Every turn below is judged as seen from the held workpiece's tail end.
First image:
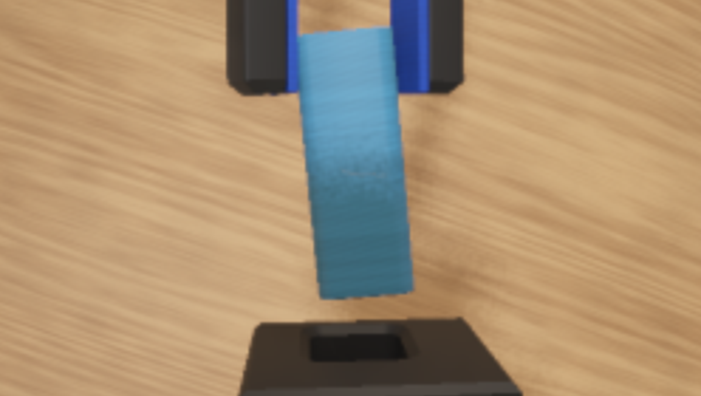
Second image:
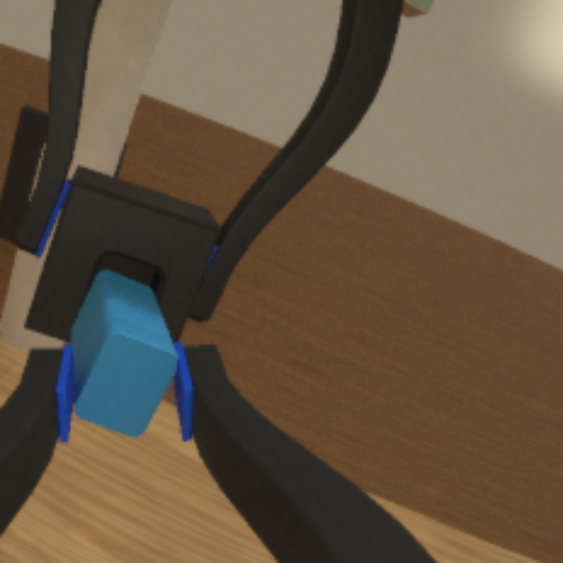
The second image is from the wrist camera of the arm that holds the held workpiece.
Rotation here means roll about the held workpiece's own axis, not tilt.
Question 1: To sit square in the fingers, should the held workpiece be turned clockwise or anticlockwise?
anticlockwise
